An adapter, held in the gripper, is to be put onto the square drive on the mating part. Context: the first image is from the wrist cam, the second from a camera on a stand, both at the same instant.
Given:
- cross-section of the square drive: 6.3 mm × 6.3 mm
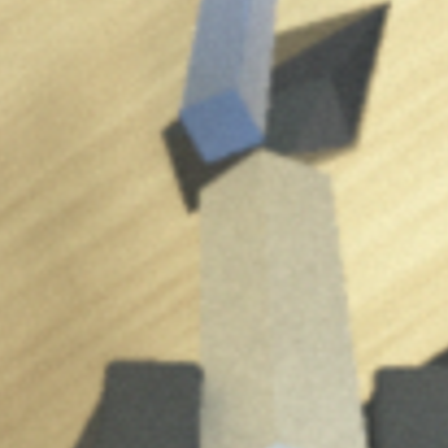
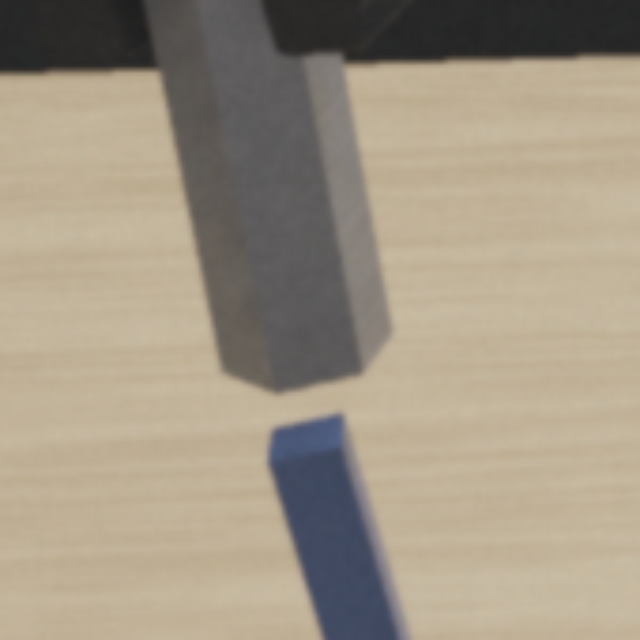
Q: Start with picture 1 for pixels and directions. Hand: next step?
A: Tilt the adapter's tail end 4° left and 3° away from the camera, pivoting on its leading end. Turn it 18° counterclockwise, as seen from its tail end. Move the adapter 5.7 mm left and 3.1 mm towards the camera. Then push it straight on.
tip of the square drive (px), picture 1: (221,125)
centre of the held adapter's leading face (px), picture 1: (271,213)
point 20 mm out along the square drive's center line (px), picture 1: (204,242)
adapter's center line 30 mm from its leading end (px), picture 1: (283,409)
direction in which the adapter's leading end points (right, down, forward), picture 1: [-0.06, -0.57, 0.82]
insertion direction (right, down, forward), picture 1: [0.03, -0.60, 0.80]
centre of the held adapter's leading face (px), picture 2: (308,356)
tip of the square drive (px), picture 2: (305,436)
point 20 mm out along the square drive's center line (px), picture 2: (238,217)
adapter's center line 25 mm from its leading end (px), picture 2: (250,62)
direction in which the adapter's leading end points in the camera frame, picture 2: [0.17, 0.93, 0.33]
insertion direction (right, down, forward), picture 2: [0.26, 0.91, 0.32]
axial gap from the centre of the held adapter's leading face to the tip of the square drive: 9.5 mm
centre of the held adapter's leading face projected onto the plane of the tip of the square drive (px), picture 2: (340,460)
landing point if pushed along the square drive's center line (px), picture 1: (275,160)
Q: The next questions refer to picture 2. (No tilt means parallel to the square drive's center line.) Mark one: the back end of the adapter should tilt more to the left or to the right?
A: left
